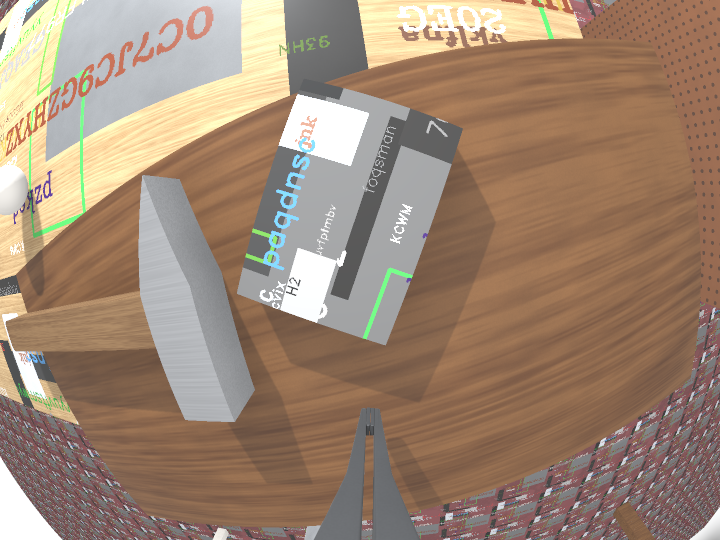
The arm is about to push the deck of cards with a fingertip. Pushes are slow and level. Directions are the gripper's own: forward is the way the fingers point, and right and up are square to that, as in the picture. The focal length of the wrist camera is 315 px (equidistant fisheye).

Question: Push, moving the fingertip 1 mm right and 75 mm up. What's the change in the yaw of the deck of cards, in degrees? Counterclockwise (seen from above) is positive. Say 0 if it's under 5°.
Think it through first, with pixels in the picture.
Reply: The push goes from [370, 412] to [378, 266].
In the picture, it goes mostly up.
The center of mass is at [346, 210].
The push's line passes right of the center of mass.
Pushing up, right of the center of mass, turns it counterclockwise.
Answer: 13

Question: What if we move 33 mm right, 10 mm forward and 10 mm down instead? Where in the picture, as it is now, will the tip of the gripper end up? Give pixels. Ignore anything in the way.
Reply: [428, 415]

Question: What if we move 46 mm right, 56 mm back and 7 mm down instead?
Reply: [484, 500]

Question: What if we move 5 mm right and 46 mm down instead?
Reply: [375, 472]

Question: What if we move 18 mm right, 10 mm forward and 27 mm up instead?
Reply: [407, 358]

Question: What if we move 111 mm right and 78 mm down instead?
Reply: [526, 489]
